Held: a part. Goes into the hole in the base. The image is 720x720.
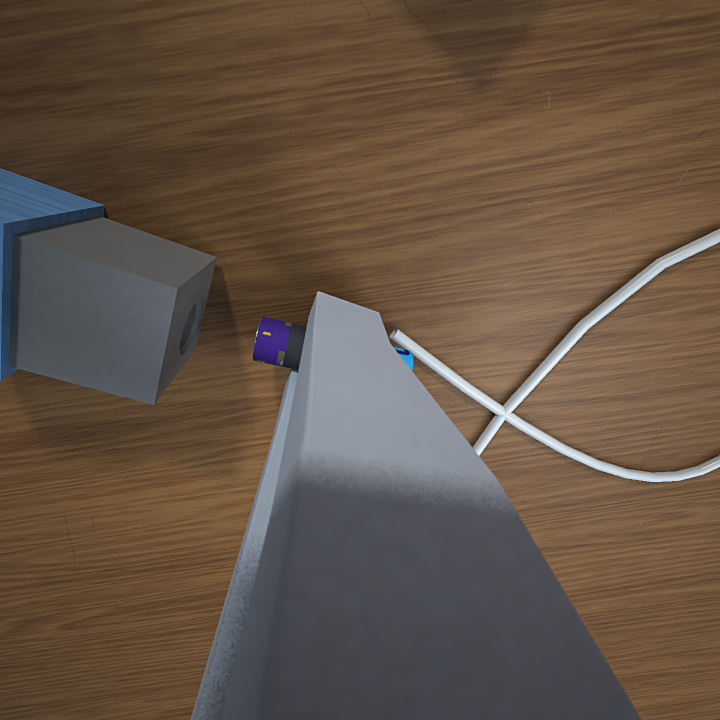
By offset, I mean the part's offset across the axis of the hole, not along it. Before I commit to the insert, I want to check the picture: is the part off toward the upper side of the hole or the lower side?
It's off toward the upper side in the picture.
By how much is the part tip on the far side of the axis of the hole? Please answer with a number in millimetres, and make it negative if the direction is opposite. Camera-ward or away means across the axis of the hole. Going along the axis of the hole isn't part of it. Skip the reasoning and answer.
-1.6
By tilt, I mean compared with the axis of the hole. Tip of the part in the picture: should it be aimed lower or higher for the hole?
higher
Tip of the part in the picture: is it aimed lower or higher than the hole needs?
lower
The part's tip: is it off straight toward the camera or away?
Away, by 2°.
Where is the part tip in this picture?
(257, 338)
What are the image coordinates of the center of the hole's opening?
(190, 327)
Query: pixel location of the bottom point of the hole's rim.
(182, 351)
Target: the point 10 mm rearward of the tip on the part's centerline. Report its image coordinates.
(288, 345)
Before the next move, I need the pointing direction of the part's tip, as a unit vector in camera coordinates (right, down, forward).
[-0.96, -0.22, -0.16]
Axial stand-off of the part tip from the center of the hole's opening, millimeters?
20.1 mm
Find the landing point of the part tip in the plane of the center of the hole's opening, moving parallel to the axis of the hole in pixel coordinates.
(192, 317)
